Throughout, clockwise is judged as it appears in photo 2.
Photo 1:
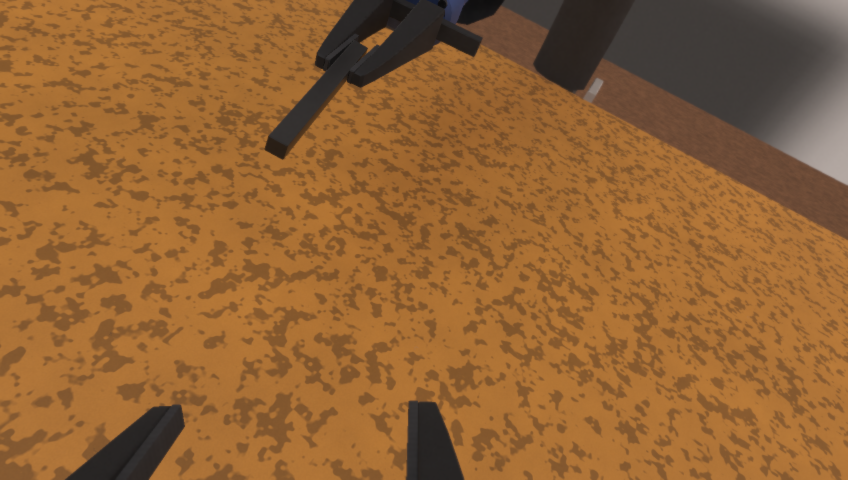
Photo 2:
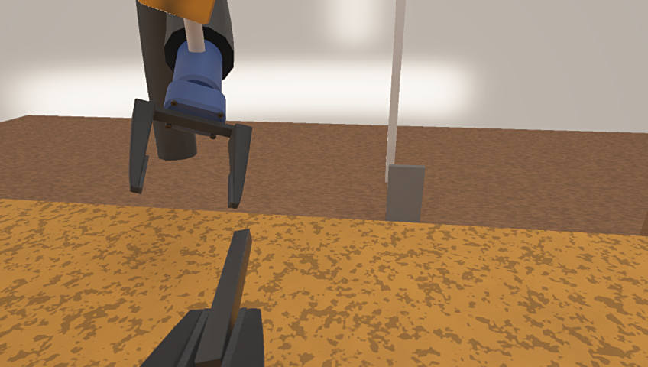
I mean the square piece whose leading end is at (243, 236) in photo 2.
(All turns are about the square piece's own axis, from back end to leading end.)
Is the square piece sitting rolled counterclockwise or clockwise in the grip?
Counterclockwise
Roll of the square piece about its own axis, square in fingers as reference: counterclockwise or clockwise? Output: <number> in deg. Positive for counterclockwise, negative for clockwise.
+7.6
